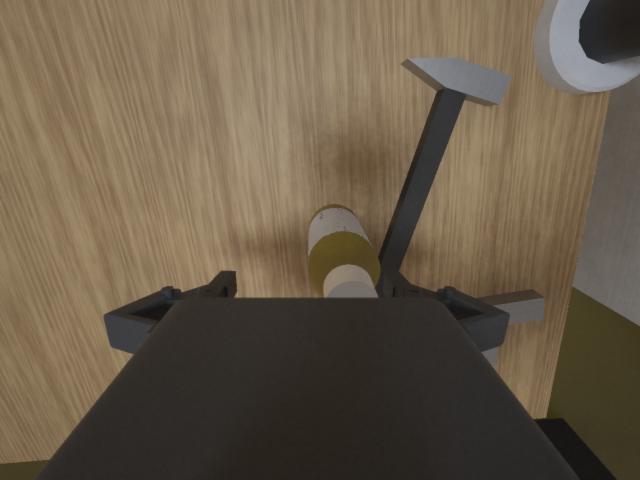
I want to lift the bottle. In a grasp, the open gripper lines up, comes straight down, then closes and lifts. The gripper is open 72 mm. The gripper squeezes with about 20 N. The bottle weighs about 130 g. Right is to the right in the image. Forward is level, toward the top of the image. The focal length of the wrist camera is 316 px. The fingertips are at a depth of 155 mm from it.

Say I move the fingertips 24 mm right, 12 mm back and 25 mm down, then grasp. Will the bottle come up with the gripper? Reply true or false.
true
